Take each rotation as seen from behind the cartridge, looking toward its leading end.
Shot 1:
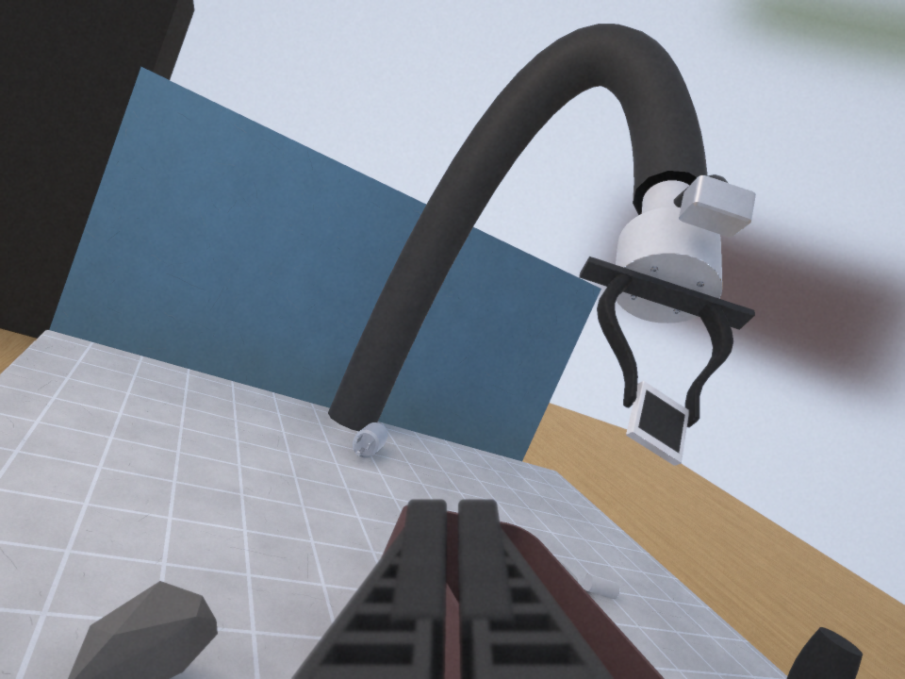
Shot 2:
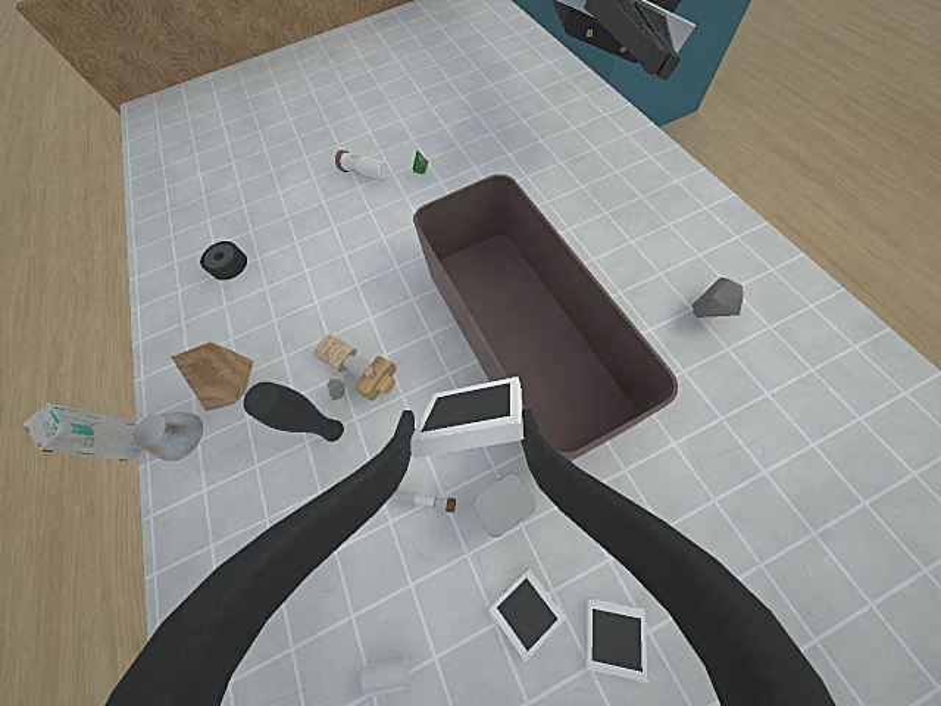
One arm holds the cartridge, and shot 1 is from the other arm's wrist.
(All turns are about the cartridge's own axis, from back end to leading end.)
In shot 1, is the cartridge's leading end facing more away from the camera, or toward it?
toward

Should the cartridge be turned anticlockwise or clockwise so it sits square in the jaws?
clockwise
